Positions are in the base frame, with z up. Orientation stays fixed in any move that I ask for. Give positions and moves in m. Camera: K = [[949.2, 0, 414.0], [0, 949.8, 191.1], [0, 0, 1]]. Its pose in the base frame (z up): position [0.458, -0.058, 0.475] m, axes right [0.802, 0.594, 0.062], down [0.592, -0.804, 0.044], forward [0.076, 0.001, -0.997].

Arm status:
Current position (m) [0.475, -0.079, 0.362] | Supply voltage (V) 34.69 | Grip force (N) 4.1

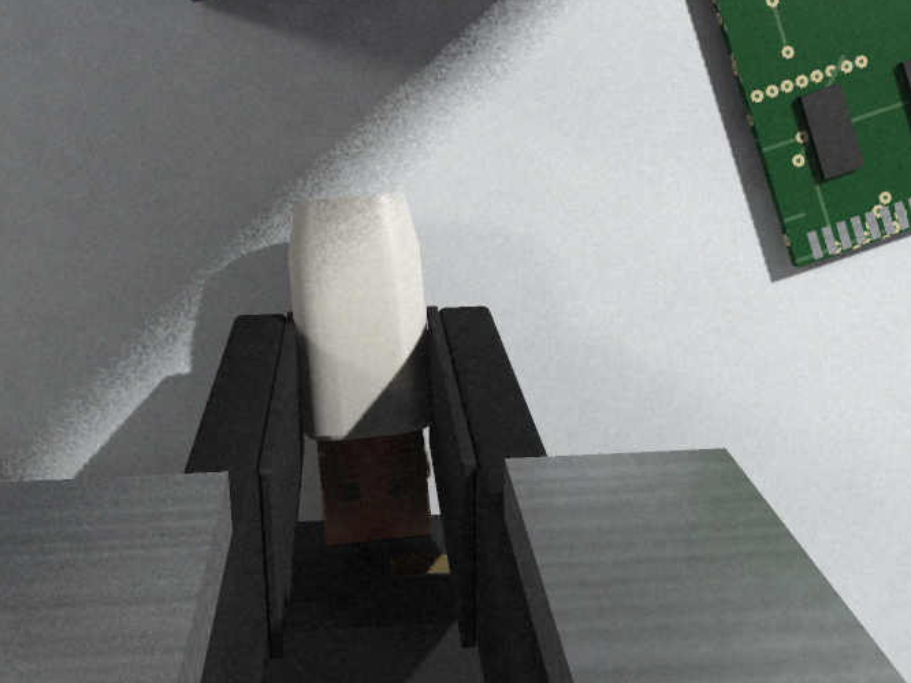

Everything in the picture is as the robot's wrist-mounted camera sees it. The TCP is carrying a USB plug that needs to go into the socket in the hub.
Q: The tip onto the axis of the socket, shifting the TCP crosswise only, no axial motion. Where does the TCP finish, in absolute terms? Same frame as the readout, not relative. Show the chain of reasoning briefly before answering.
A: Now at [0.475, -0.079, 0.362]
Move by [0.006, 0.005, 0.005]
x: 0.475 + 0.006 = 0.481
y: -0.079 + 0.005 = -0.074
z: 0.362 + 0.005 = 0.367
Final answer: [0.481, -0.074, 0.367]
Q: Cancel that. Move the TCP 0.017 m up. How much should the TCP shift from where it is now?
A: [0.000, 0.000, 0.017]
